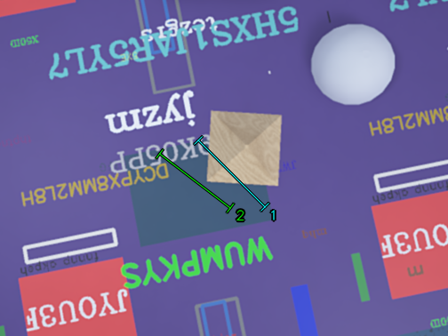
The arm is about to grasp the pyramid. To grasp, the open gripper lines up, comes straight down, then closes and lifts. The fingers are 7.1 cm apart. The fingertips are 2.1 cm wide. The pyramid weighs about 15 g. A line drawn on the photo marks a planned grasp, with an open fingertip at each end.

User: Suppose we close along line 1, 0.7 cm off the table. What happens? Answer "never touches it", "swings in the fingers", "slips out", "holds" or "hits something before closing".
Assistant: slips out
